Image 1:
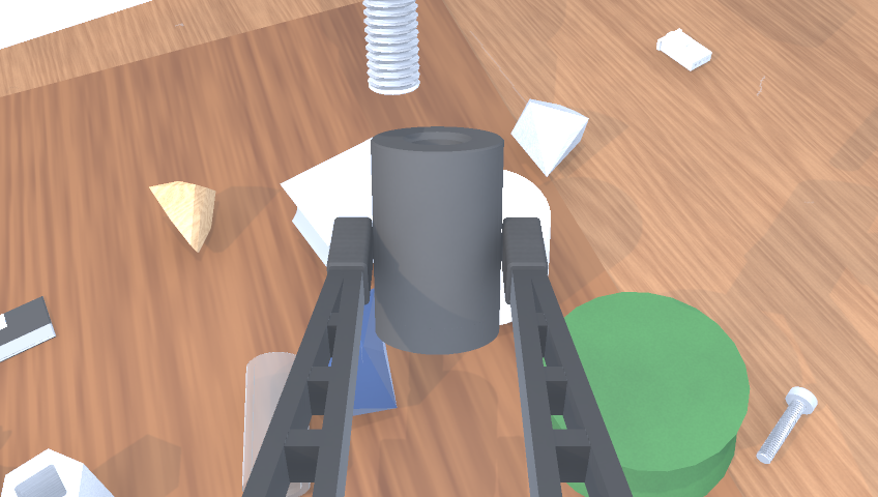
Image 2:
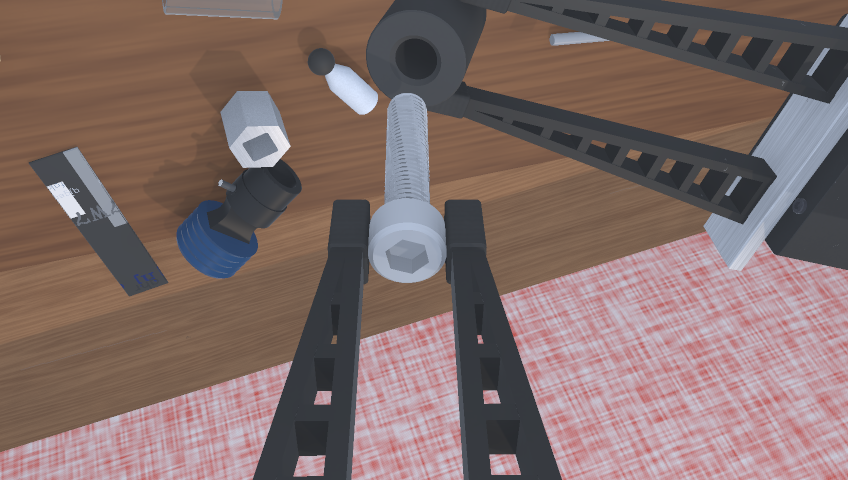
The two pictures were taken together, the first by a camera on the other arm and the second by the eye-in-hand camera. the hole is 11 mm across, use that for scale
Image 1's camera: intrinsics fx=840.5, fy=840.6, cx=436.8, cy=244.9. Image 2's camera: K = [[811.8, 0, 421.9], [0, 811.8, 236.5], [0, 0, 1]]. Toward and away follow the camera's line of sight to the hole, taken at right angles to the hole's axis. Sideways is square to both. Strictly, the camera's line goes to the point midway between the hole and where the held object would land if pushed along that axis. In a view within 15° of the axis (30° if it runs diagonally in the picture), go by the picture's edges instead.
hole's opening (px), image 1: (437, 138)
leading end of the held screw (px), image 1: (394, 86)
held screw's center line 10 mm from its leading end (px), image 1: (391, 33)
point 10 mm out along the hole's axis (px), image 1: (437, 86)
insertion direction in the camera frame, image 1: [0.00, 0.95, 0.32]
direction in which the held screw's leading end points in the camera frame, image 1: [0.02, 0.85, 0.52]
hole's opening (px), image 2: (415, 61)
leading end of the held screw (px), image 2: (407, 109)
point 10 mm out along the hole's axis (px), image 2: (406, 76)
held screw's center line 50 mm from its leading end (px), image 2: (407, 233)
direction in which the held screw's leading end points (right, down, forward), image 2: [-0.01, -0.63, 0.78]
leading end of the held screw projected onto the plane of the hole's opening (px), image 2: (415, 92)
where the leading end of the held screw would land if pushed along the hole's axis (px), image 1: (395, 141)

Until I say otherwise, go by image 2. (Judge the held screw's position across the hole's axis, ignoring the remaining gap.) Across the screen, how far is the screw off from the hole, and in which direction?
3.9 mm to the right

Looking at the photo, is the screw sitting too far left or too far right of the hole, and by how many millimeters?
Too far right, 3.9 mm

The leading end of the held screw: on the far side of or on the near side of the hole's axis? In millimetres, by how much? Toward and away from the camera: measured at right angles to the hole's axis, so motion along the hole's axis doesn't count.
far side, 7.7 mm

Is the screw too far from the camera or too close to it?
Too far from the camera, by 7.7 mm.

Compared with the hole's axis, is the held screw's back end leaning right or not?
yes

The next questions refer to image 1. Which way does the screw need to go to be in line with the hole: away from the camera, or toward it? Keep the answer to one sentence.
It needs to go away from the camera.

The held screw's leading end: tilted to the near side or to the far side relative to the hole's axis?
far side

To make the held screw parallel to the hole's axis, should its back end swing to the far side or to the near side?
far side
